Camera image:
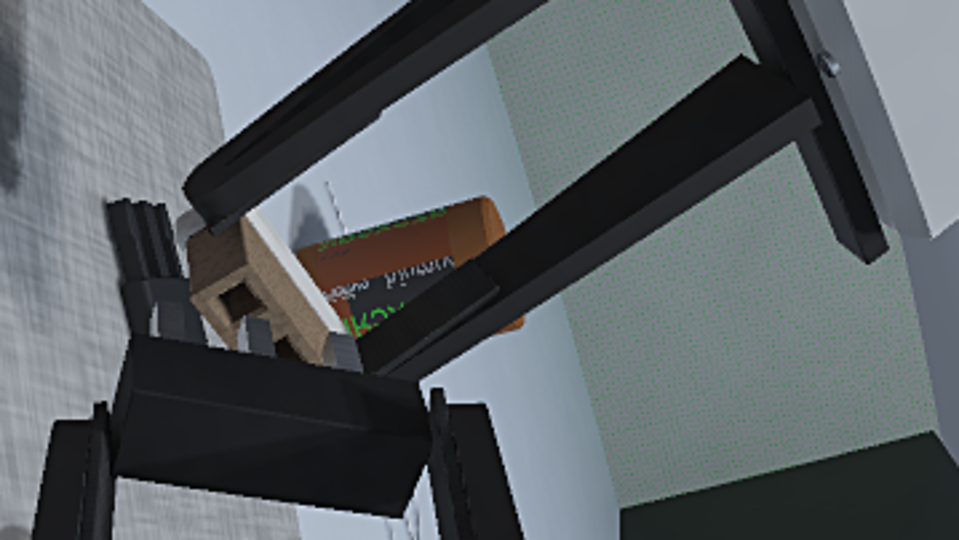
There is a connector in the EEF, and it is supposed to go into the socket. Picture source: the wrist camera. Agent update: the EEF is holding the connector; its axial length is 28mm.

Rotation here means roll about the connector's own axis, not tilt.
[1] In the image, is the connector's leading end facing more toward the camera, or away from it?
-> away
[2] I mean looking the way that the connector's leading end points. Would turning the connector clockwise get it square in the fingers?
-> no
